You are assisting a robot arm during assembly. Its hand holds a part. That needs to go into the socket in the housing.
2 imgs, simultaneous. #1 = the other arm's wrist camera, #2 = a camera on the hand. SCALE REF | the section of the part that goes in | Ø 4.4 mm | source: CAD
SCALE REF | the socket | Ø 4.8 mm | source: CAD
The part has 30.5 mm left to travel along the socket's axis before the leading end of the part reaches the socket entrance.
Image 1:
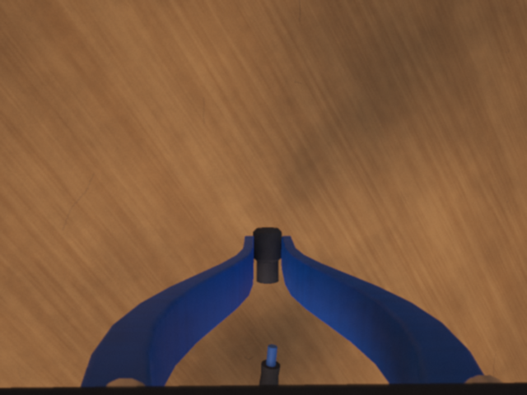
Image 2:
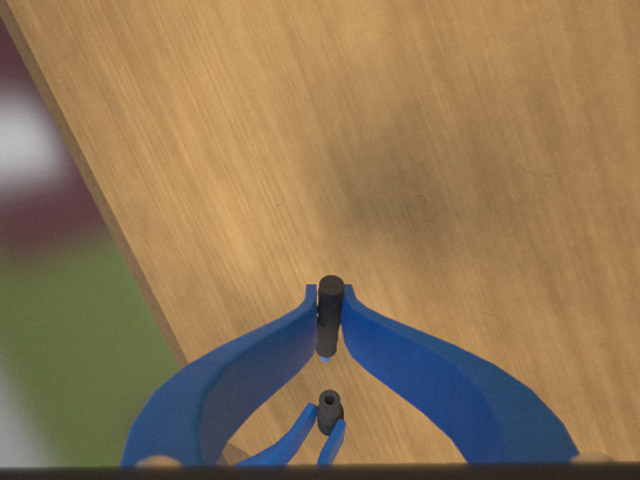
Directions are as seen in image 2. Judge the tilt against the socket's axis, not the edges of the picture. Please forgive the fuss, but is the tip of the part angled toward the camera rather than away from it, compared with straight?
No

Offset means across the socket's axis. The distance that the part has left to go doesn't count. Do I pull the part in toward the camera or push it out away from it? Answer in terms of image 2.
Pull it in toward the camera, 2.2 mm.

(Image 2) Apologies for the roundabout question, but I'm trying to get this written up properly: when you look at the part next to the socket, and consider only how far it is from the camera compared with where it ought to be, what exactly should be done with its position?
Move it closer to the camera

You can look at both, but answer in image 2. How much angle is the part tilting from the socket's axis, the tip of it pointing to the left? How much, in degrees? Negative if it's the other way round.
4

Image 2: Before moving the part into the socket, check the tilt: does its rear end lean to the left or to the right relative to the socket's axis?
right
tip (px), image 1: (272, 346)
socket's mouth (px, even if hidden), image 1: (267, 280)
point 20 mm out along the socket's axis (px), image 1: (268, 324)
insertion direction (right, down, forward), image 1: [-0.01, -1.00, 0.01]
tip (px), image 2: (325, 357)
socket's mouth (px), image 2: (329, 399)
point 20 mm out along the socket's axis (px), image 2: (328, 376)
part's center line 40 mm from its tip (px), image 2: (330, 299)
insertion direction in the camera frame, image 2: [0.04, 0.79, 0.61]
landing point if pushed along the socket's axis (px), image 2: (327, 395)
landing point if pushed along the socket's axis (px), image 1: (272, 279)

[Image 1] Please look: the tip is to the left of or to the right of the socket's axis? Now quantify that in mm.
right, 2.0 mm

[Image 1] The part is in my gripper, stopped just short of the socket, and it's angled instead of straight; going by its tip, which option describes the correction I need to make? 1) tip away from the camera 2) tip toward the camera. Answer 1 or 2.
2

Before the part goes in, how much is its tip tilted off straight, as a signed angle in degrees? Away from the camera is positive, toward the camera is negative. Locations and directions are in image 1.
+4°
